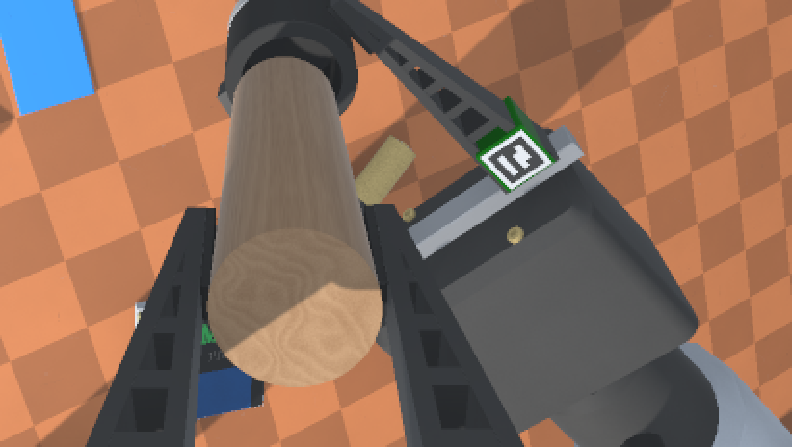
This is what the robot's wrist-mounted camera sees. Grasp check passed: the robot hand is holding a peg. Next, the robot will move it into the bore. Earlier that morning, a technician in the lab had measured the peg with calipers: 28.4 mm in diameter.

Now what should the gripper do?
Swing the peg's back end 14° farther from the camera, pivoting on its tip. Shift the peg 2.5 mm right and 3.0 mm closer to the camera. Then guide it straight in.
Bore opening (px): x=291, y=80
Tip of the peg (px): x=284, y=105
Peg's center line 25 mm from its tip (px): x=285, y=141
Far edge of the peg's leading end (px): x=287, y=153
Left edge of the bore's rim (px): x=241, y=83
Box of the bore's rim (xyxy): [241, 36, 341, 122]
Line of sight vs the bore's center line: 33°
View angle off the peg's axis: 20°
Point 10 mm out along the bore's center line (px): x=292, y=100
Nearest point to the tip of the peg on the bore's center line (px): x=292, y=96
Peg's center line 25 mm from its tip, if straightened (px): x=287, y=163
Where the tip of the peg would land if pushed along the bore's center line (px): x=283, y=89
